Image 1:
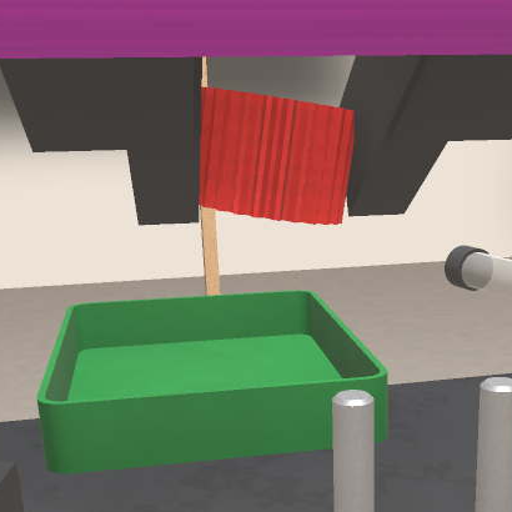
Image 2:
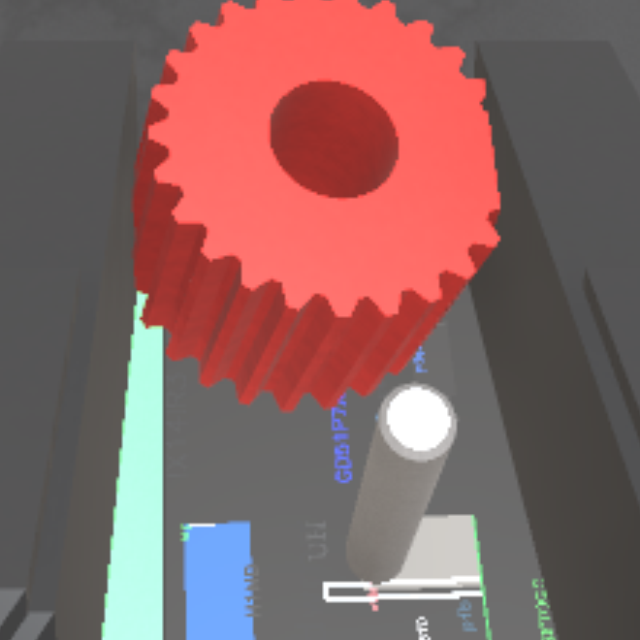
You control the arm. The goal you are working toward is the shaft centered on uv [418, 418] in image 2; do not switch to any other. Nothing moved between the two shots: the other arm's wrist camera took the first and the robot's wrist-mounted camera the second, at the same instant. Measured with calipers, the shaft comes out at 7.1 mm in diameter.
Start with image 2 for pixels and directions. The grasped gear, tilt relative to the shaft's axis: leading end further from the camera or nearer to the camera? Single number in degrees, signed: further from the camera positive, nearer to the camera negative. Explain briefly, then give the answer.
If it were straight, the grasped gear would be seen about 25° from end-on
It's seen about 27° from end-on
Its back end leans 27 - 25 = 2° further from the camera, so its leading end points nearer to the camera
So: -2

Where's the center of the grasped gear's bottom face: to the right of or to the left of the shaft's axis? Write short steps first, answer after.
Leading end at (282, 248), shaft at (418, 418)
Gap along the axis ≈ 30.8 mm
Pushed straight on, it lands at (273, 392)
Its miss has a component of 147.9 px to the left
Scale that way ≈ 11.07 px/mm
Offset = 147.9 / 11.07 = 13.4 mm
So: Left
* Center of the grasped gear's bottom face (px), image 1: (266, 211)
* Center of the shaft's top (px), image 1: (353, 394)
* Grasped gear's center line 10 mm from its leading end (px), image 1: (274, 145)
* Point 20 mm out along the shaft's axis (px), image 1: (351, 277)
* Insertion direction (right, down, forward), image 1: [0.02, 0.95, 0.33]
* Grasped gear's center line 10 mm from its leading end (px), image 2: (311, 186)
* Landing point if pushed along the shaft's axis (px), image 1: (273, 396)
